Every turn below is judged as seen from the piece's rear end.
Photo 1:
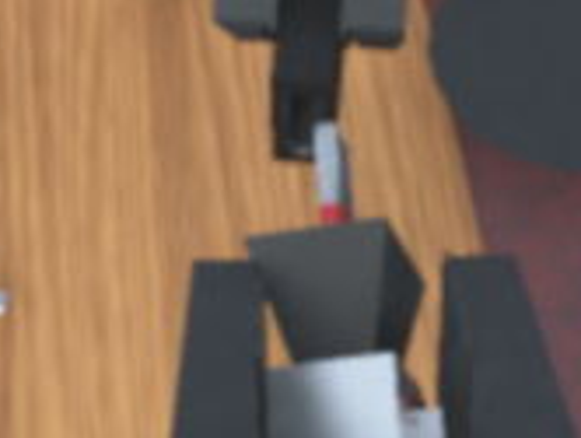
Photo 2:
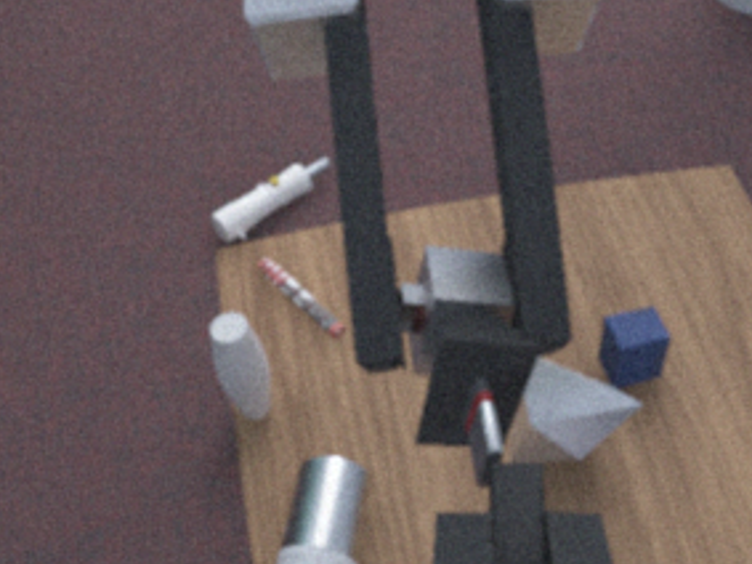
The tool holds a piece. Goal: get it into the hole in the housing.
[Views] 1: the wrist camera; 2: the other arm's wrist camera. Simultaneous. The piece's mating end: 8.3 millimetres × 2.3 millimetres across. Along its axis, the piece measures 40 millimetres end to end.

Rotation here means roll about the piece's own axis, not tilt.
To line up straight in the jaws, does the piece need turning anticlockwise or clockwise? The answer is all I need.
clockwise

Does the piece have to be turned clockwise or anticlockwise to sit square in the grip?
clockwise

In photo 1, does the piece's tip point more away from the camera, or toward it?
away
